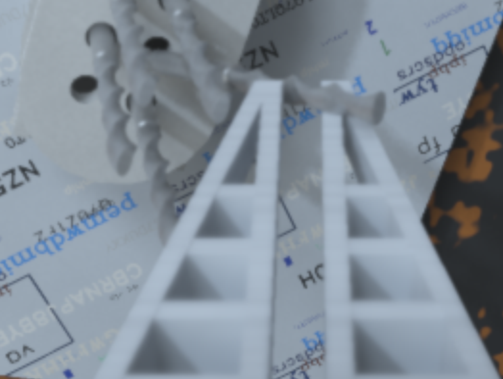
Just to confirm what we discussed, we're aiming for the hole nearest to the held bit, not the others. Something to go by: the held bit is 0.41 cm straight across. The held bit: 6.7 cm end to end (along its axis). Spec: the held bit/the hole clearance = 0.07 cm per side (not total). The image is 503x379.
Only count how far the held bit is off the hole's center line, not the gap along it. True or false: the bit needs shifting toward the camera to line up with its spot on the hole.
True
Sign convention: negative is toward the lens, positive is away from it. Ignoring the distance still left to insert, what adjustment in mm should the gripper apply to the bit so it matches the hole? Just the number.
-1
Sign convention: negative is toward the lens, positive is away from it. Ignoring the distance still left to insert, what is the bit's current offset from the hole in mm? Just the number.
1
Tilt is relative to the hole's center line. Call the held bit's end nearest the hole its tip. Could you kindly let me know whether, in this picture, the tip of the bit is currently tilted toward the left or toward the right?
The tip is tilted toward the left.
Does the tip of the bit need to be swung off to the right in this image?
Yes.
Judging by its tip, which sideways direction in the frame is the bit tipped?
Left
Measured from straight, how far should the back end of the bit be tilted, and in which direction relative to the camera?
9°, away from the camera
